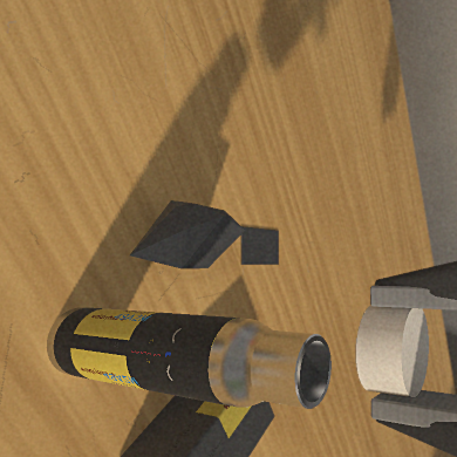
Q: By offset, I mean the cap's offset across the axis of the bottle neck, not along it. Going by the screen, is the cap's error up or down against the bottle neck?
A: The error is up on the screen.

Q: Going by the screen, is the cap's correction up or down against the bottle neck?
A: The correction is down on the screen.

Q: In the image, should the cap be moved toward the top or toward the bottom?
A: Bottom

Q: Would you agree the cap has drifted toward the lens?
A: No

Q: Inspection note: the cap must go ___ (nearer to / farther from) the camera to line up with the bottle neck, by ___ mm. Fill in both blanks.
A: Nearer to, 16.1 mm

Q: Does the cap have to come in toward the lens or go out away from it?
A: in
